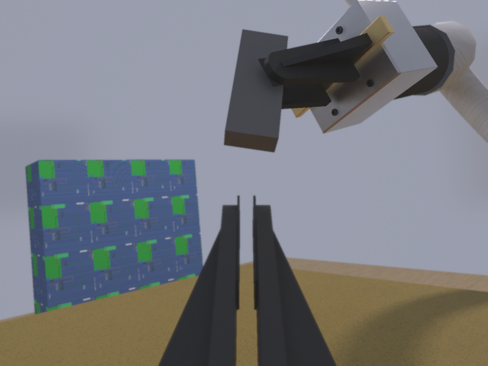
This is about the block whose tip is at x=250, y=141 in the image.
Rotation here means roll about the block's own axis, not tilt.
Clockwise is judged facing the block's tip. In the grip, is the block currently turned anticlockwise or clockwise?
anticlockwise

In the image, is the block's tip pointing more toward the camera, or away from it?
toward

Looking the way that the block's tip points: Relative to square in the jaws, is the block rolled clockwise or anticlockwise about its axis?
clockwise

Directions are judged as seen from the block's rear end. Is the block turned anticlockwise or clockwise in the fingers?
clockwise

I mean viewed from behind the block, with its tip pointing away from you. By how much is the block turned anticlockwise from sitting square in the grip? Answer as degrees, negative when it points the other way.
-24
